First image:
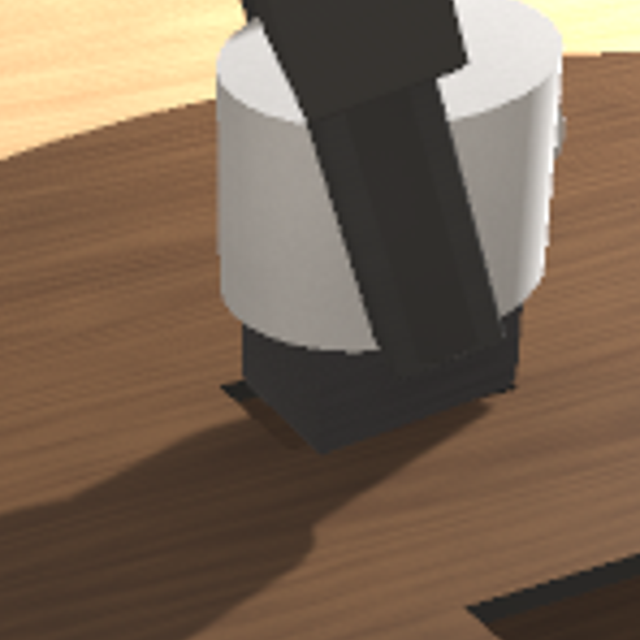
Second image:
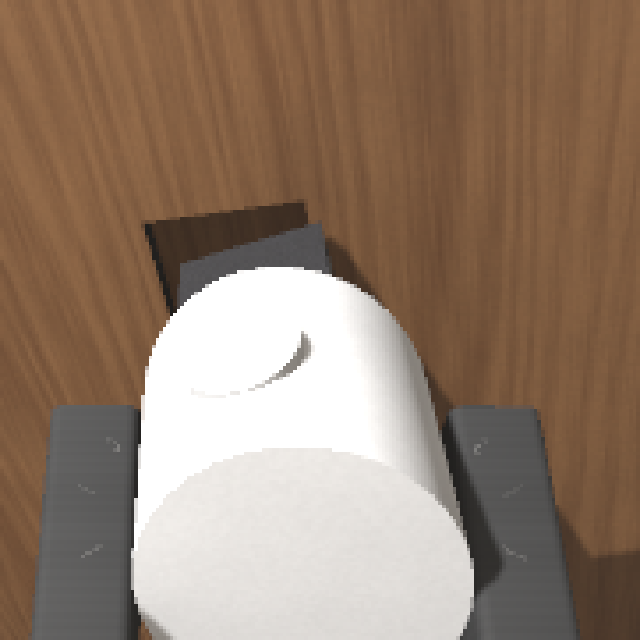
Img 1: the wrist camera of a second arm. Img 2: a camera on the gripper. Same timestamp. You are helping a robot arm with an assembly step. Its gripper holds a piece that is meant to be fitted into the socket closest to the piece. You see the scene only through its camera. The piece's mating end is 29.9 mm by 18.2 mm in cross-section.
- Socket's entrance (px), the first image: (367, 387)
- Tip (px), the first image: (379, 386)
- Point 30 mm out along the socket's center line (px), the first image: (360, 169)
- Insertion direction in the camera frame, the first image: [0.04, 0.87, 0.49]
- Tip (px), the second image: (279, 333)
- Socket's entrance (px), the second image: (247, 322)
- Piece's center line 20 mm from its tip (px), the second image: (288, 429)
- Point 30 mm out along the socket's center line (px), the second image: (211, 469)
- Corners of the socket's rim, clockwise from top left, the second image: (142, 223), (304, 200), (339, 409), (200, 420)
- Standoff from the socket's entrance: 2.3 mm
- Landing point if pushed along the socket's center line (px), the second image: (281, 323)
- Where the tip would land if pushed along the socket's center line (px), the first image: (379, 402)
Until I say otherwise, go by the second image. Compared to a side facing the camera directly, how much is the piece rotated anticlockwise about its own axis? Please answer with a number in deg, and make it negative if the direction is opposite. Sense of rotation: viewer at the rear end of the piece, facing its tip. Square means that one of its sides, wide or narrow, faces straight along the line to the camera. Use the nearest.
11
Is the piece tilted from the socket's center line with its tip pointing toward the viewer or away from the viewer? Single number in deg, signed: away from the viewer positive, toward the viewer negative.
2
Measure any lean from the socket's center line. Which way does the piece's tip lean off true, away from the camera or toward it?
Away
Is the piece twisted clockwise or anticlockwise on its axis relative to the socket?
Anticlockwise
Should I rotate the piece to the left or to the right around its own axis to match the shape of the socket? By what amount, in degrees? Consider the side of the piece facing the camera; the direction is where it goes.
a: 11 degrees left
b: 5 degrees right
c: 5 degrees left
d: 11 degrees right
b
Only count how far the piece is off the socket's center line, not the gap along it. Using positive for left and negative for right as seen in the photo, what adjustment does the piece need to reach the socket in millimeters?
+4.7 mm
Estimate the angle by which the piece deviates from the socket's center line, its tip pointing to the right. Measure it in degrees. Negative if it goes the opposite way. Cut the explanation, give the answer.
-9
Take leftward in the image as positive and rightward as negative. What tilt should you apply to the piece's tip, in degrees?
-9°
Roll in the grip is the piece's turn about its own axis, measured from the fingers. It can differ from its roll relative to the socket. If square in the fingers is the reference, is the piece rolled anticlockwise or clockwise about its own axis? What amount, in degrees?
Anticlockwise, 19 degrees
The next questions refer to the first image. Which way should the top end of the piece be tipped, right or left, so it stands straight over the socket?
It should be tipped left.
